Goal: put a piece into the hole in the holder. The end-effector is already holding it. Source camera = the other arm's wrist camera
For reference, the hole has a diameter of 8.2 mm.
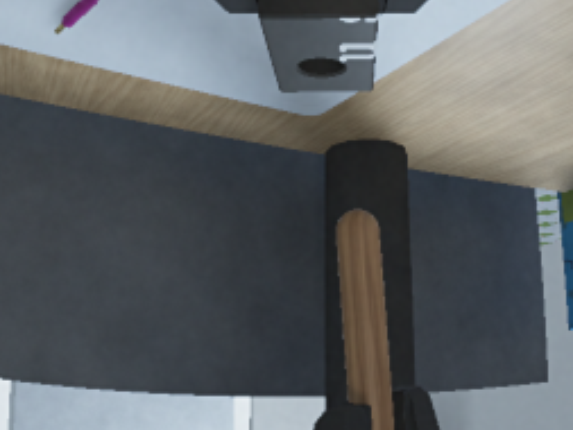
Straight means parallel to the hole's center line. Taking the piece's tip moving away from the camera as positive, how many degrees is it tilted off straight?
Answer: -4°

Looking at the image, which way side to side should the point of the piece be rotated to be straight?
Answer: Right

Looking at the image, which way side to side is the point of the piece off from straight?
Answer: Left

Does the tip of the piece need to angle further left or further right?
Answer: Further right

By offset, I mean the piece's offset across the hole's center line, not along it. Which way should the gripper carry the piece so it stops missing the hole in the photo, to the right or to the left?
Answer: It should carry it to the left.

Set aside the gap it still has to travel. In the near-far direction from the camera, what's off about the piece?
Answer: It's too near the camera.

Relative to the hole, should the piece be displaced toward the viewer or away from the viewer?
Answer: Away from the viewer
